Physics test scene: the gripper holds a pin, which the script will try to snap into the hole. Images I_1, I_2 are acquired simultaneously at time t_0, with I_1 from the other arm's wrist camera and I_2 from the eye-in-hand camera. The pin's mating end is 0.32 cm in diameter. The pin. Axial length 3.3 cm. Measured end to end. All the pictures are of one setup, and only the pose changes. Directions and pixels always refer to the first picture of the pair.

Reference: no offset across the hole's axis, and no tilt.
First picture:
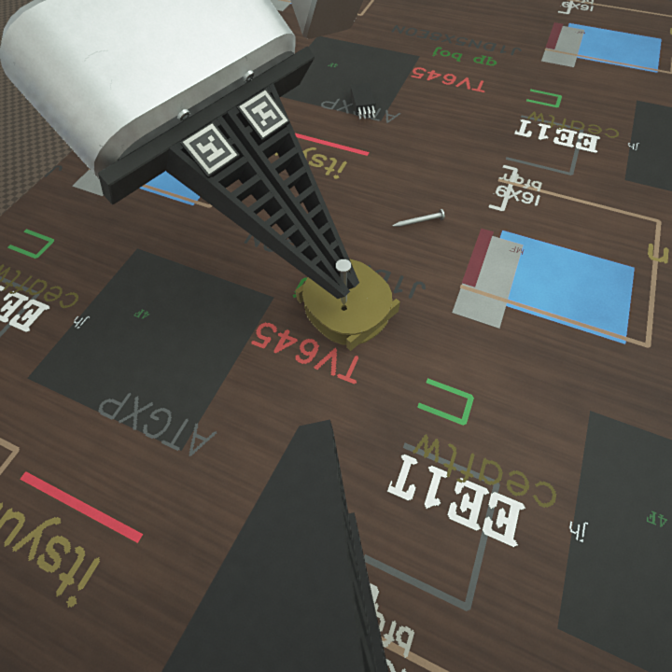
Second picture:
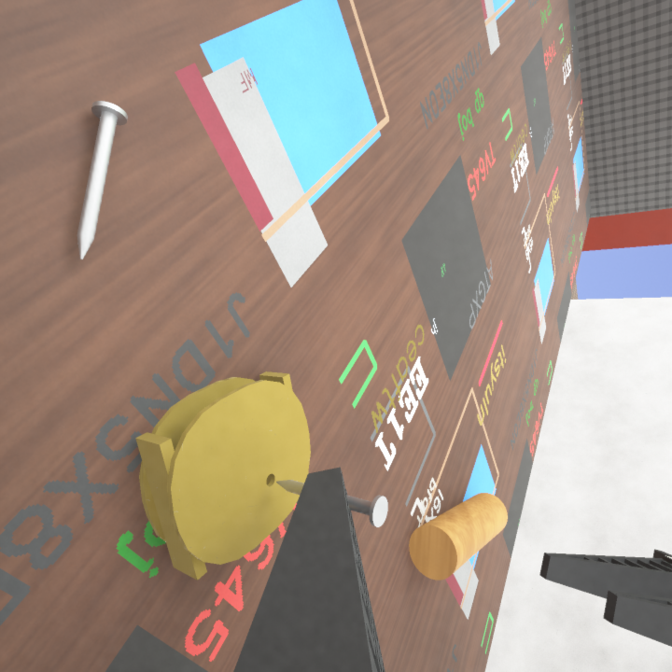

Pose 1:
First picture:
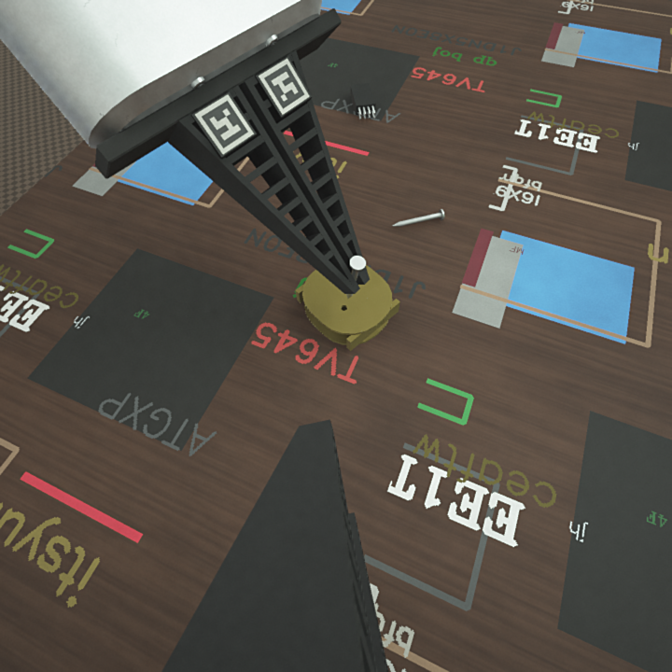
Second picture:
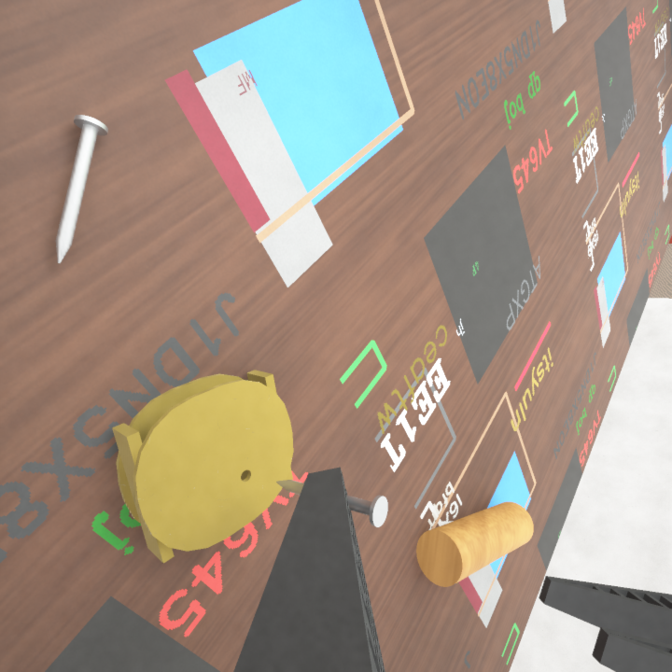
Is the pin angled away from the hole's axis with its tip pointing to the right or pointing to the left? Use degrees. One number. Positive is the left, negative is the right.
7

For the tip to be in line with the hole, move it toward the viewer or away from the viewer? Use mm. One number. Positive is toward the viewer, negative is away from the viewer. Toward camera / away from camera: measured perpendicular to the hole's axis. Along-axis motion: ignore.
-1.8

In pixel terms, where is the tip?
[348, 298]

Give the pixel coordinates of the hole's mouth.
[344, 307]

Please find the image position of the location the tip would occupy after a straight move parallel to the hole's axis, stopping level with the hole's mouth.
[348, 310]

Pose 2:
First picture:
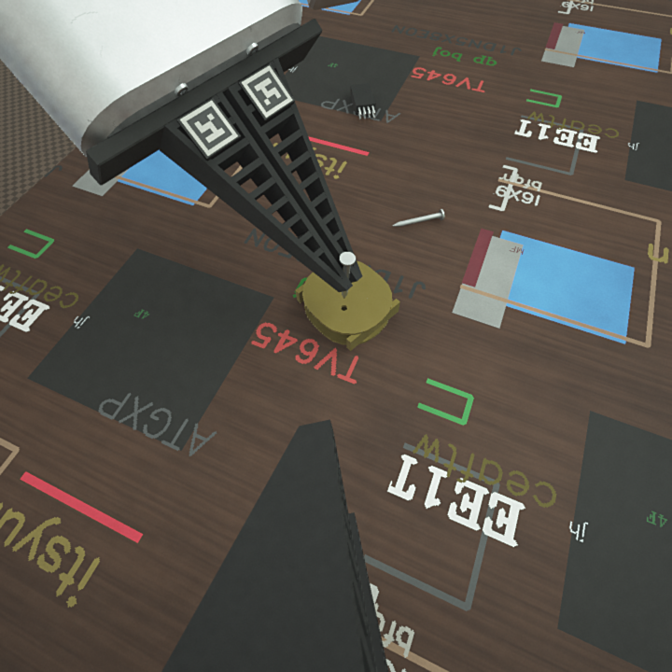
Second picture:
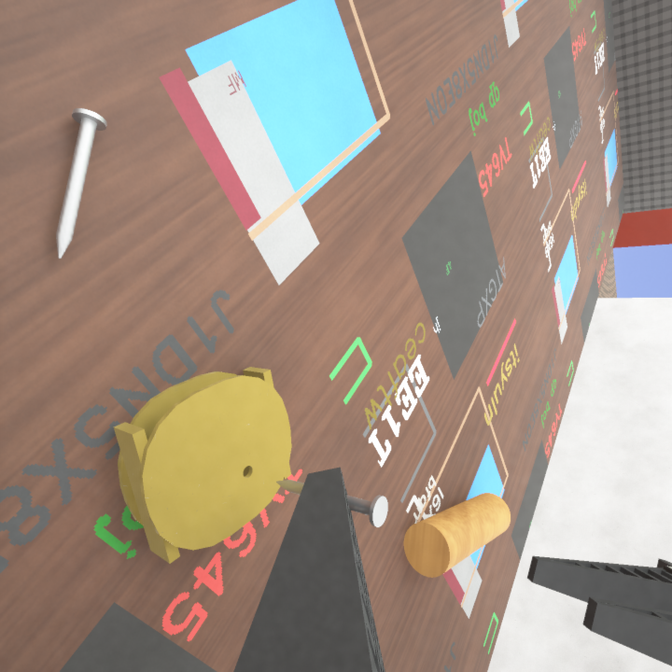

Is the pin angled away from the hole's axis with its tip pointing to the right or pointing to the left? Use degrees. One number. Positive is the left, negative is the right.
3

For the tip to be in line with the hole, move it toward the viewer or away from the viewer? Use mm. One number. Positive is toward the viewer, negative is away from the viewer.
-1.4

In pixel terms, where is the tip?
[344, 298]

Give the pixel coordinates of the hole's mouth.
[344, 307]

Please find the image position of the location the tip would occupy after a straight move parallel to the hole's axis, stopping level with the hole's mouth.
[344, 310]

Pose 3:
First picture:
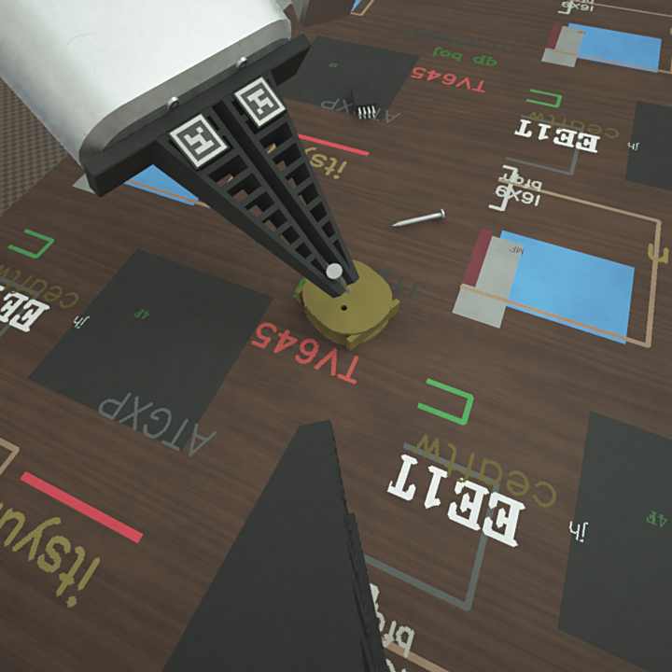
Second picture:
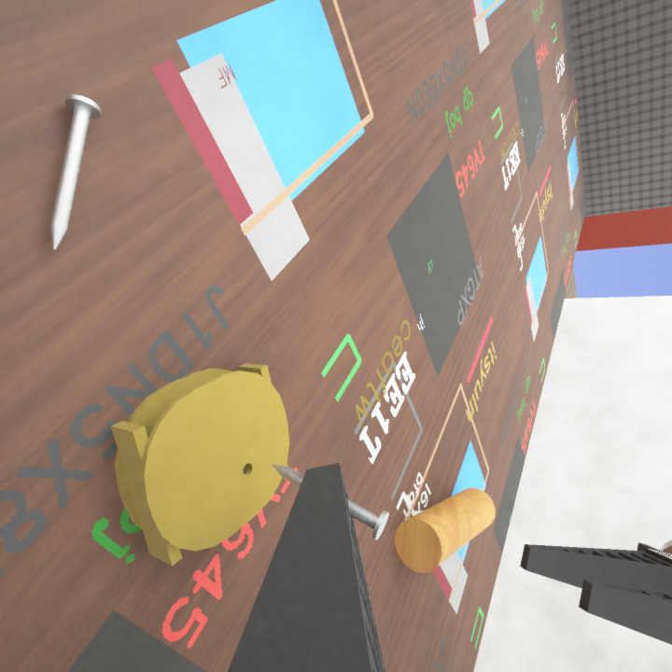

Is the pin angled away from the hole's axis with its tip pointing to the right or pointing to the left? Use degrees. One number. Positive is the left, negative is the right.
-12

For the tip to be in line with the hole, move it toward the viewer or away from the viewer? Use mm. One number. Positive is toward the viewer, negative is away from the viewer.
2.2

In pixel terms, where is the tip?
[349, 293]

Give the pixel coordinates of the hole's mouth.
[344, 307]

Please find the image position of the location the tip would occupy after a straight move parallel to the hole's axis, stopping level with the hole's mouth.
[349, 304]

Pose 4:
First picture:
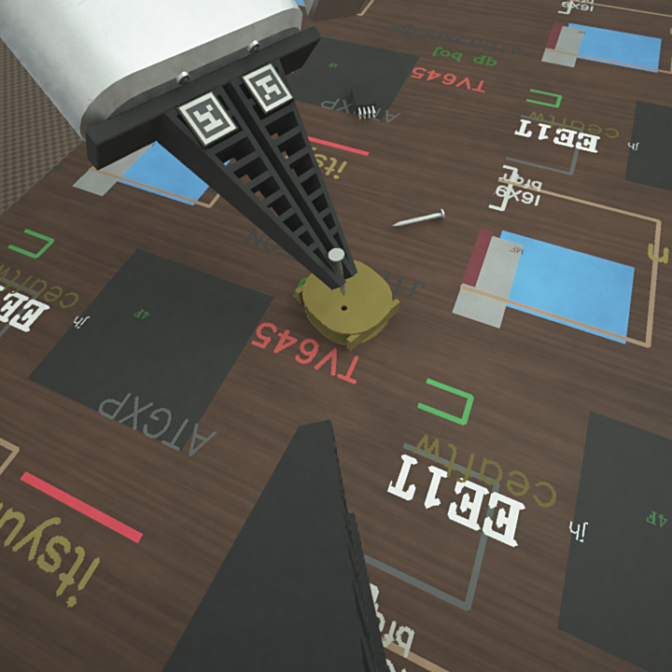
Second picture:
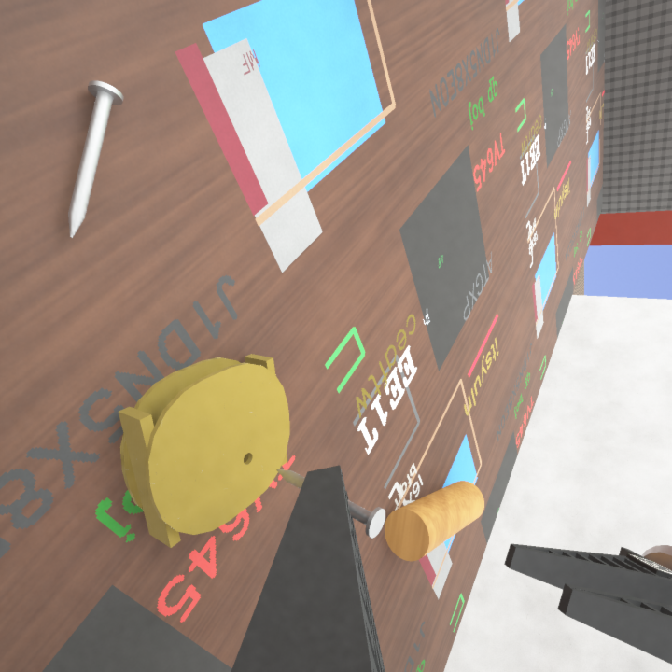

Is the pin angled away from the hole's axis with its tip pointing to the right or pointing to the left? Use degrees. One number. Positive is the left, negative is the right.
-5

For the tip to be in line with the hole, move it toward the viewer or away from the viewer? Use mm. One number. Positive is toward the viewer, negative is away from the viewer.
-0.1

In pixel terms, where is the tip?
[344, 295]

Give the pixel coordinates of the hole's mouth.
[344, 307]

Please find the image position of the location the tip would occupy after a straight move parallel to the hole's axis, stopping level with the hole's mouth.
[344, 307]

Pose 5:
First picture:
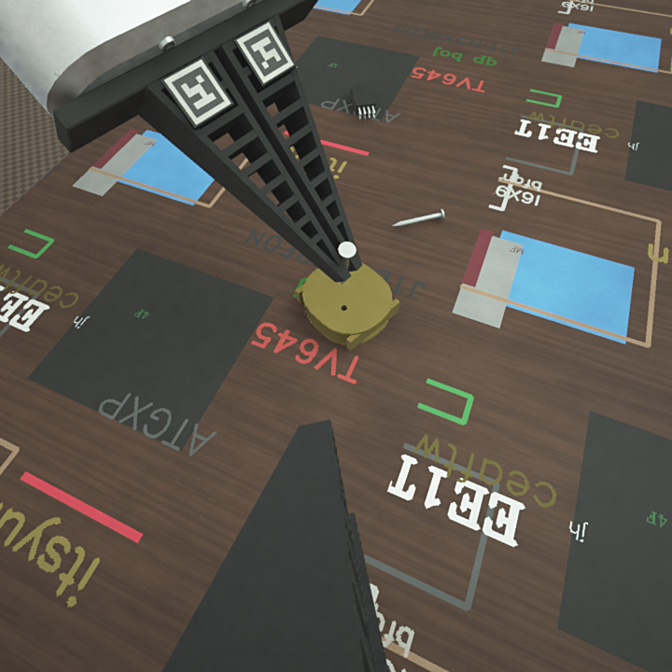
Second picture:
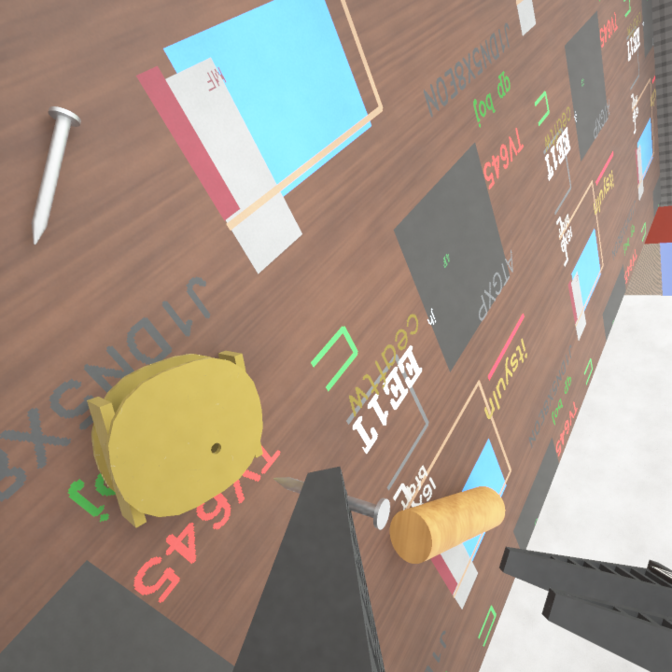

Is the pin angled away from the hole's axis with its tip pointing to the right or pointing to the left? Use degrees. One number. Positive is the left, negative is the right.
4

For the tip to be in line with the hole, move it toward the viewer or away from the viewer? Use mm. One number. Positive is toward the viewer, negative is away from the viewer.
-3.4

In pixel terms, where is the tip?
[341, 284]

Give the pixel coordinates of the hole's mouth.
[344, 307]

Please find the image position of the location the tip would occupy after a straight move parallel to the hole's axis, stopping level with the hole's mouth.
[342, 313]
